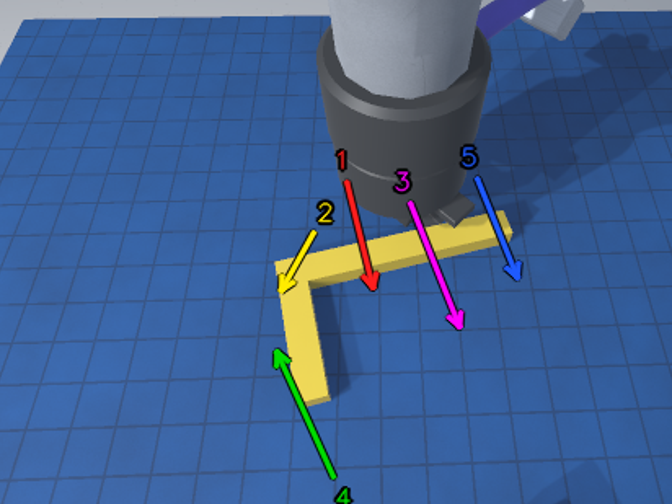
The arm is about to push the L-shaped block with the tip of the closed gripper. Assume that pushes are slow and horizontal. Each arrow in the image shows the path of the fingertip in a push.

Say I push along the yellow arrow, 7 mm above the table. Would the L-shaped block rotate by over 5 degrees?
Yes
